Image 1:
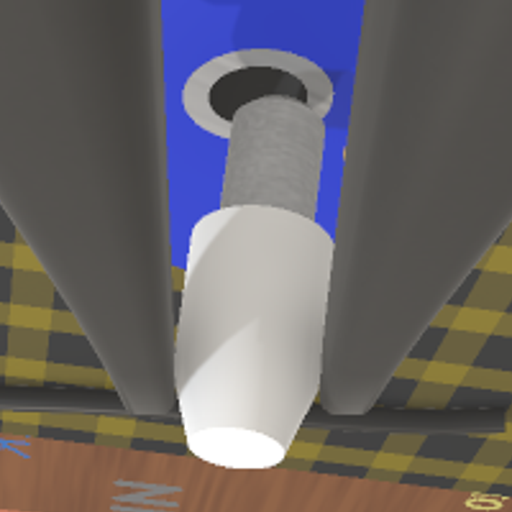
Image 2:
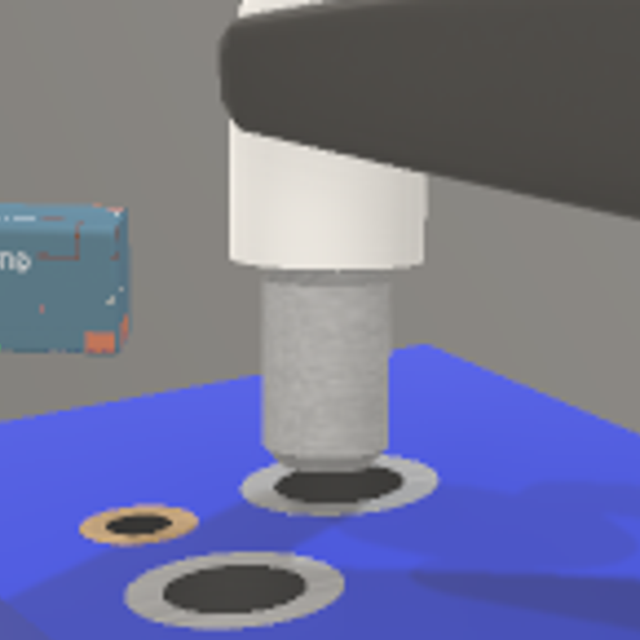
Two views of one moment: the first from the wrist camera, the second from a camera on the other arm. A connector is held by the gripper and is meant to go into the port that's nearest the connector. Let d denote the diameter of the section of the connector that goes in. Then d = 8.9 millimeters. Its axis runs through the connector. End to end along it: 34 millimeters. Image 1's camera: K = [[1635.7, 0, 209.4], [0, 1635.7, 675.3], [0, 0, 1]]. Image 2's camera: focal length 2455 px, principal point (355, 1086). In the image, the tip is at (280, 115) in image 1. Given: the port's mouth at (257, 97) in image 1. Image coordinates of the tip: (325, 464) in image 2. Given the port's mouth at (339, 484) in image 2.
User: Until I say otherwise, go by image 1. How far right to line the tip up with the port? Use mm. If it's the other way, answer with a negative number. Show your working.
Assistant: Tip at (280, 115), port at (257, 97)
Gap along the axis ≈ 2.0 mm
Pushed straight in, it lands at (279, 96)
Its miss has a component of 22.0 px right
Scale that way ≈ 10.54 px/mm
Offset = 22.0 / 10.54 = 2.1 mm
So: -2.1
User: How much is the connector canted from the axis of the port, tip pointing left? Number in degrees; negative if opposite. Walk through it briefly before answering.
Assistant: Tip at (280, 115)
30 mm back along its center line: (242, 403)
If it were straight, that would be at (284, 406)
The difference has a component of 41.7 px left
At about 11.16 px/mm, that's 41.7 / 11.16 = 3.7 mm
Its rear end leans asin(3.7 / 30) = 7° that way, so its tip points right
So: -7
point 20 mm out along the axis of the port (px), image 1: (259, 286)
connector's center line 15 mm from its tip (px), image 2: (327, 243)
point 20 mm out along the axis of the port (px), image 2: (325, 196)
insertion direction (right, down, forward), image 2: [0.05, 0.86, 0.52]
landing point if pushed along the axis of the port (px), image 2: (326, 492)
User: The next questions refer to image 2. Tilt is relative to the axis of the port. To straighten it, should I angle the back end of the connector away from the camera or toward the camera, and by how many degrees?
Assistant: Toward the camera, 6 degrees
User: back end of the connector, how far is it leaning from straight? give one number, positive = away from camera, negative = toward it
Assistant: +6°
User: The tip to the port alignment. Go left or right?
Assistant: right
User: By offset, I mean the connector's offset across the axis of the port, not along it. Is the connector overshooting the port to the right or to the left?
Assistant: left
